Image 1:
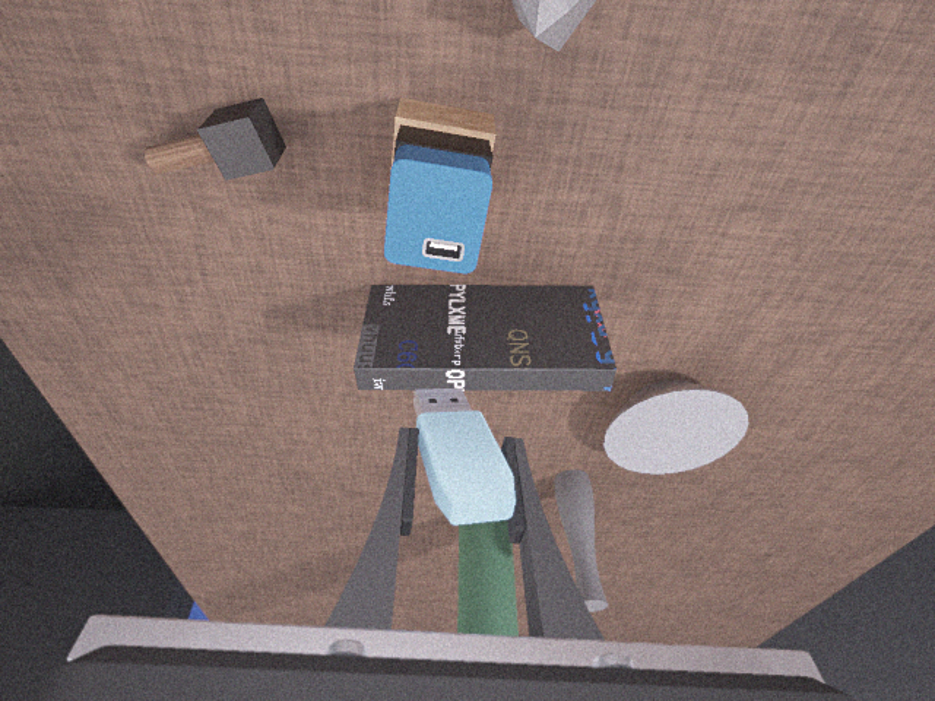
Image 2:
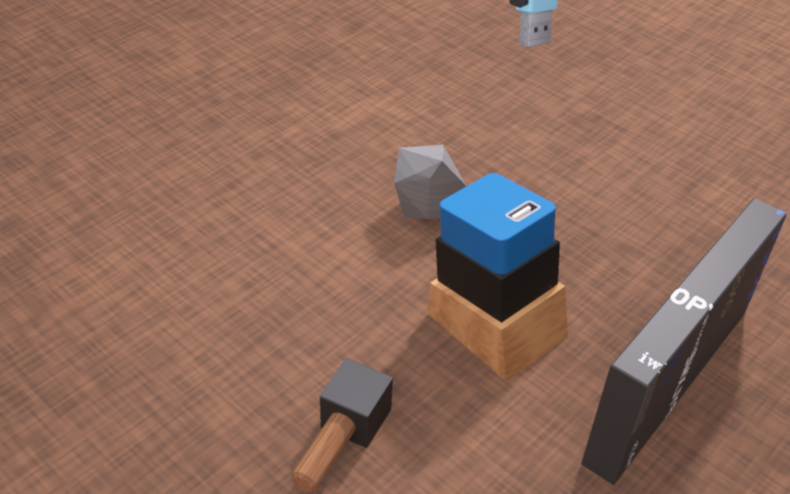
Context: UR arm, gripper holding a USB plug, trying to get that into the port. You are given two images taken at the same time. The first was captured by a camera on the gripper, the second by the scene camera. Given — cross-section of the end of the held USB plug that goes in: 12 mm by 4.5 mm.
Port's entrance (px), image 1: (443, 250)
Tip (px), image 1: (437, 395)
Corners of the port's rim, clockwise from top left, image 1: (426, 240), (462, 245), (459, 259), (424, 254)
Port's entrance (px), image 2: (523, 211)
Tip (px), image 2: (535, 44)
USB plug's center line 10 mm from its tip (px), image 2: (536, 15)
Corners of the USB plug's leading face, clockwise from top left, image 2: (519, 45), (541, 41), (551, 42), (528, 47)
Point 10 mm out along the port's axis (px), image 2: (523, 190)
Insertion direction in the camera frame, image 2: [0.06, 0.79, 0.61]
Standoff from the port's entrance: 75.1 mm
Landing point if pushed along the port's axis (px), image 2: (530, 215)
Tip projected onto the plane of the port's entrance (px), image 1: (441, 260)

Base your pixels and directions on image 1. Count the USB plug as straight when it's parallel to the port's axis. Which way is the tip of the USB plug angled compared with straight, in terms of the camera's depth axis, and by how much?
Away from the camera, 8°

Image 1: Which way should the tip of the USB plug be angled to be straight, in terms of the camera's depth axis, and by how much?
Toward the camera, 8°

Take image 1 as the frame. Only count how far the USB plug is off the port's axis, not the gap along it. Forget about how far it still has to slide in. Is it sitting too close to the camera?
No

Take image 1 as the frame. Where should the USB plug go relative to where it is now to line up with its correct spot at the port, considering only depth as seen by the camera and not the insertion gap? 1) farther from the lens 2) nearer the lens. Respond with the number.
2

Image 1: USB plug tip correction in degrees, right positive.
13

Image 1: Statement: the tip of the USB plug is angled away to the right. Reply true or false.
false

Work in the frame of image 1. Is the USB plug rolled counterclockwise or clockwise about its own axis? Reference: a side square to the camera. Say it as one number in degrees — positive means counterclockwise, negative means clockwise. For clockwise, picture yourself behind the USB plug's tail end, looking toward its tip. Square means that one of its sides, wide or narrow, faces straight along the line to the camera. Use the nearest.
-24
